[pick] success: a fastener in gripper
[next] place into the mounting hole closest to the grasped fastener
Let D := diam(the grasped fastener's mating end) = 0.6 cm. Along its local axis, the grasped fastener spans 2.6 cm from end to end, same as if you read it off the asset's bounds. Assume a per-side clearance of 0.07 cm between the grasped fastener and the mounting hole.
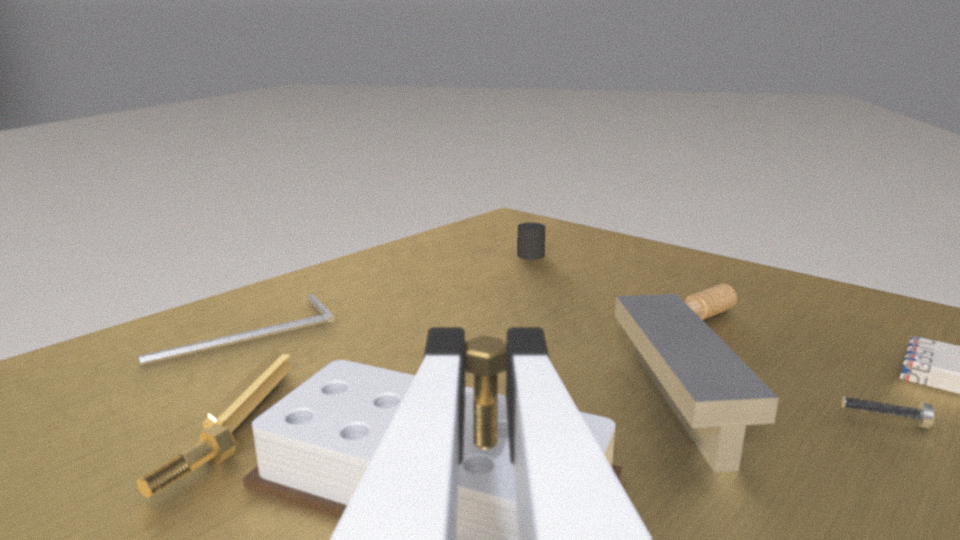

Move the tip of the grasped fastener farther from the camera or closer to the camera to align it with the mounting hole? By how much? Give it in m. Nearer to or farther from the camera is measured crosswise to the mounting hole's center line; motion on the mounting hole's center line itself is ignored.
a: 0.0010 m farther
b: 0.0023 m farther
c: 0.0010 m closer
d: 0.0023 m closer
a

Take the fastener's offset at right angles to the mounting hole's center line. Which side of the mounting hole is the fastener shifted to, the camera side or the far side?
The camera side, 1.0 mm.
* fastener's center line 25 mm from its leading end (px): [485, 349]
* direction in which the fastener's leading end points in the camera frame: [0.00, 0.94, 0.35]
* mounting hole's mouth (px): [478, 463]
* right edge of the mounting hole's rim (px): [493, 463]

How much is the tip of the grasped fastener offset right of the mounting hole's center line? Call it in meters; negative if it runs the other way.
0.0016

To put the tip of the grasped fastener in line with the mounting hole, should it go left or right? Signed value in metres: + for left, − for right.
0.0016
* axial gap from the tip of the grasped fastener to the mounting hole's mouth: 0.0067 m
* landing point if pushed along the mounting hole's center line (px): [485, 466]
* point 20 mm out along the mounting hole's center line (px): [478, 392]
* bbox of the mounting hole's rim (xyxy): [463, 454, 493, 473]
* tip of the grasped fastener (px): [485, 442]
